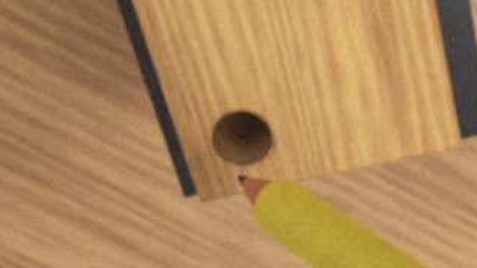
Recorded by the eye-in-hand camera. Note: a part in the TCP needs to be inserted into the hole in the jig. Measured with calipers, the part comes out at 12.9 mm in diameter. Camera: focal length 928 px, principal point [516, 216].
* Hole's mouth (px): [241, 140]
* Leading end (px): [240, 177]
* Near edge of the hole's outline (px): [247, 113]
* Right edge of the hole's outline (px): [271, 146]
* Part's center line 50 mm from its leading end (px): [338, 247]
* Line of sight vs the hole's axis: 20.8 deg
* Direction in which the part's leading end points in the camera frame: [-0.62, -0.31, 0.72]
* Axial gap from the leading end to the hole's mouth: 23.2 mm
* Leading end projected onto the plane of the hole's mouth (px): [246, 144]
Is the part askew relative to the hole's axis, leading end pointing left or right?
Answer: Left
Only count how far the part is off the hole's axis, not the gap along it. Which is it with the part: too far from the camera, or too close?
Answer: Too far from the camera, 0.7 mm.
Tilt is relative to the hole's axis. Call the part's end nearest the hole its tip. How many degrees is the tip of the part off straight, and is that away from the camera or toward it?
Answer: 10.1°, away from the camera
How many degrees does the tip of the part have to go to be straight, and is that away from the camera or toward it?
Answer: 10.1°, toward the camera
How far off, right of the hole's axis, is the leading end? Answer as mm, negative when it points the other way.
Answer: 1.3
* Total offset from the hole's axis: 1.5 mm
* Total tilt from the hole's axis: 27.1 deg
